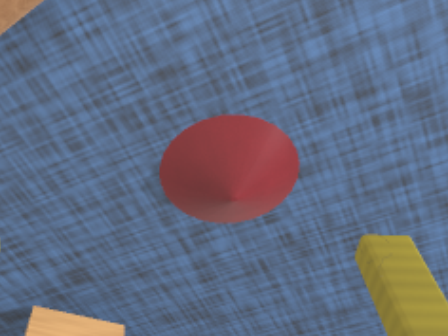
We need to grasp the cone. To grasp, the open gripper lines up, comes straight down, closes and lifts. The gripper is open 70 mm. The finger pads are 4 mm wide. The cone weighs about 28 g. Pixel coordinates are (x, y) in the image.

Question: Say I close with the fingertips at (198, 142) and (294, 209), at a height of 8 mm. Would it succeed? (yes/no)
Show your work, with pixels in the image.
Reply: Way in: clear.
The fingers overlap it by 10 mm from their tips.
They meet a corner or a slope.
That's too steep for friction to hold.
Answer: no
